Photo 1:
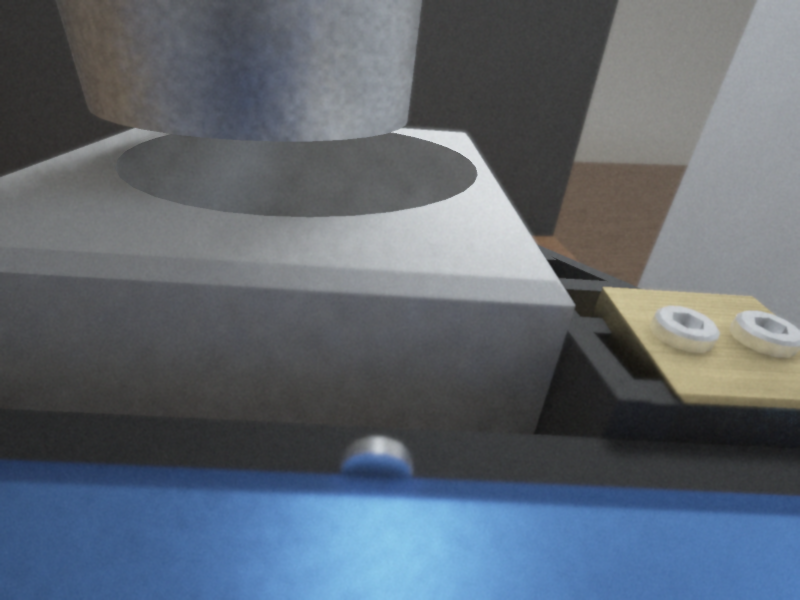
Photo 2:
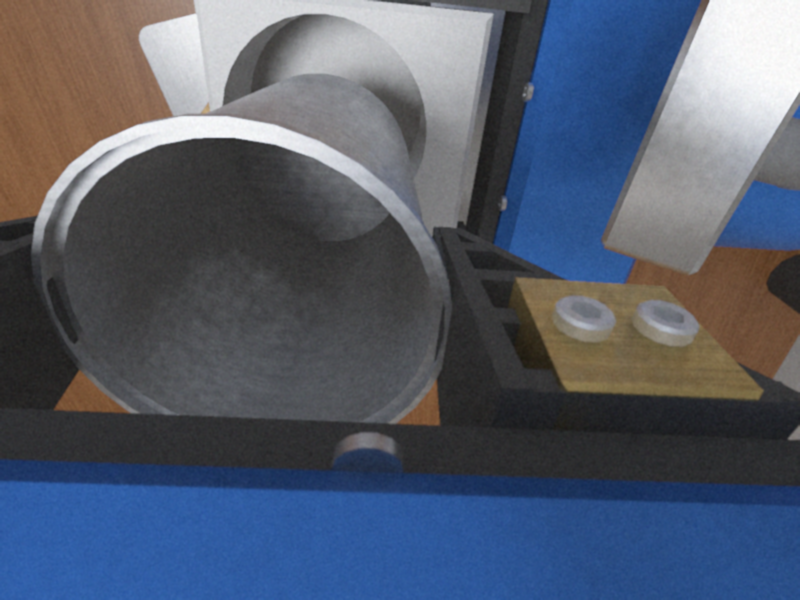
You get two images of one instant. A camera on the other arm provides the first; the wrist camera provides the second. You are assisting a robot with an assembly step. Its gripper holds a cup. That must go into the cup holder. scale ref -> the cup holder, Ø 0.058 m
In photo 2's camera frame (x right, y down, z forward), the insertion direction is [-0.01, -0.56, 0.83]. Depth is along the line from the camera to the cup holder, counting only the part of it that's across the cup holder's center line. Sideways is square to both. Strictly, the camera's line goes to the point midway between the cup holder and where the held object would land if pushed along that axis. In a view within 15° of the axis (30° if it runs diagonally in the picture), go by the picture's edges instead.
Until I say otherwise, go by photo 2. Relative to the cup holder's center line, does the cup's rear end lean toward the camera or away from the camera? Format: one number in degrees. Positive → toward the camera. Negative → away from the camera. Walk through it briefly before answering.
Tip at (324, 166)
50 mm back along its center line: (289, 245)
If it were straight, that would be at (290, 250)
The difference has a component of 3.2 px toward the camera
At about 4.56 px/mm, that's 3.2 / 4.56 = 0.7 mm
Its rear end leans asin(0.7 / 50) = 1° that way, so its tip points away from the camera
So: 1

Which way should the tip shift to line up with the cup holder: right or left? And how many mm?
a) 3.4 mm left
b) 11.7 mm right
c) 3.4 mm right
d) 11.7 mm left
a

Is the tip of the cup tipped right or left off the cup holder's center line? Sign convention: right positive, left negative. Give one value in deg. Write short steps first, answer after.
Tip at (324, 166)
50 mm back along its center line: (289, 245)
If it were straight, that would be at (290, 250)
The difference has a component of 3.0 px left
At about 5.48 px/mm, that's 3.0 / 5.48 = 0.5 mm
Its rear end leans asin(0.5 / 50) = 1° that way, so its tip points right
So: 1

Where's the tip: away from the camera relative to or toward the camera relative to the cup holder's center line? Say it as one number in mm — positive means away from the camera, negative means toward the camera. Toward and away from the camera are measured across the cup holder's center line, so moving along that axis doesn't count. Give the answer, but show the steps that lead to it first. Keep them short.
Photo 2: tip at (324, 166), cup holder at (325, 133)
Photo 1: tip at (261, 108), cup holder at (309, 155)
Let g be the gap along the axis, d the offset away from photo 2's camera, and s the offset to the right in photo 2
s ≈ 3.4 mm
In photo 2 it looks 8.1 mm out along the axis: 0.27 g + 0.96 d - 0.04 s = 8.1
In photo 1 it looks 7.2 mm out along the axis: 0.97 g + 0.13 d - 0.2 s = 7.2
Solving: g = 7.2 mm, d = 6.5 mm
So: 6.5

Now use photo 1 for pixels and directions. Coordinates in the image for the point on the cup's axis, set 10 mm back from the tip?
(256, 36)

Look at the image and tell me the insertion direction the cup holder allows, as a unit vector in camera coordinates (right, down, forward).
[-0.07, 0.85, 0.52]

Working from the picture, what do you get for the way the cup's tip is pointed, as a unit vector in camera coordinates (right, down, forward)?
[-0.08, 0.85, 0.52]

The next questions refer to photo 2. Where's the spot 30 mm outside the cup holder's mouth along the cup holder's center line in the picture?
(309, 166)

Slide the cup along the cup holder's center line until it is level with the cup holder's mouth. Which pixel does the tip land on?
(327, 159)

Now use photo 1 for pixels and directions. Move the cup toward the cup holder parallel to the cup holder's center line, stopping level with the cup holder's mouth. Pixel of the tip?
(265, 153)
